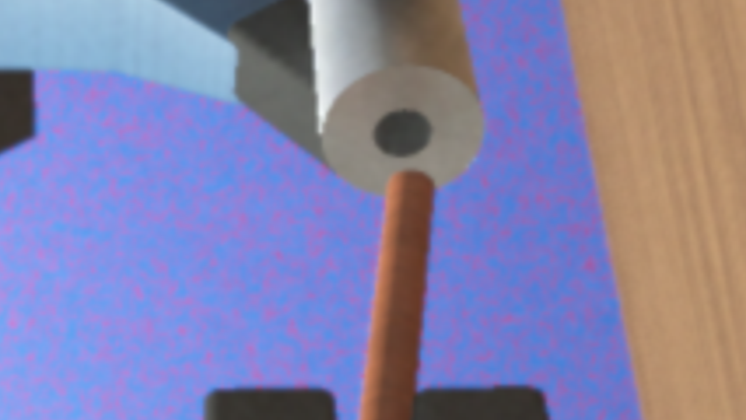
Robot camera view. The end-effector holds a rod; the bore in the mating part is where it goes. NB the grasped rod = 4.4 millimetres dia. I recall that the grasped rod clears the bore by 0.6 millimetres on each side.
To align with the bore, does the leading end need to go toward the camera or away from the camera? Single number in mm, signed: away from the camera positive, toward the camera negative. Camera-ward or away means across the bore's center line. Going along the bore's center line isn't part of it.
-1.5
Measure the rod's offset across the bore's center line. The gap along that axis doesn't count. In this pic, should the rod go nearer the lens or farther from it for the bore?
Nearer
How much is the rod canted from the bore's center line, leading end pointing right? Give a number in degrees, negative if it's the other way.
8.7
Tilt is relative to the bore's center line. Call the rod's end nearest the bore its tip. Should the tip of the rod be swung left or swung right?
It should be swung left.
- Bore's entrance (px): x=402, y=133
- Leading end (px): x=411, y=187
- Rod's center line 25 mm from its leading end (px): x=390, y=382
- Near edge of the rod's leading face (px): x=409, y=168
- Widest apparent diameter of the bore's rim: 60 px
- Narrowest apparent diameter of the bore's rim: 48 px
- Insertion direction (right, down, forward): [-0.01, -0.67, 0.74]
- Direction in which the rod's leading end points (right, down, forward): [0.14, -0.68, 0.72]
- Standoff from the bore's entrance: 6.1 mm
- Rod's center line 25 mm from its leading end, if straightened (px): x=438, y=380
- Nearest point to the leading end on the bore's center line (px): x=408, y=174
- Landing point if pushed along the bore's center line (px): x=406, y=146
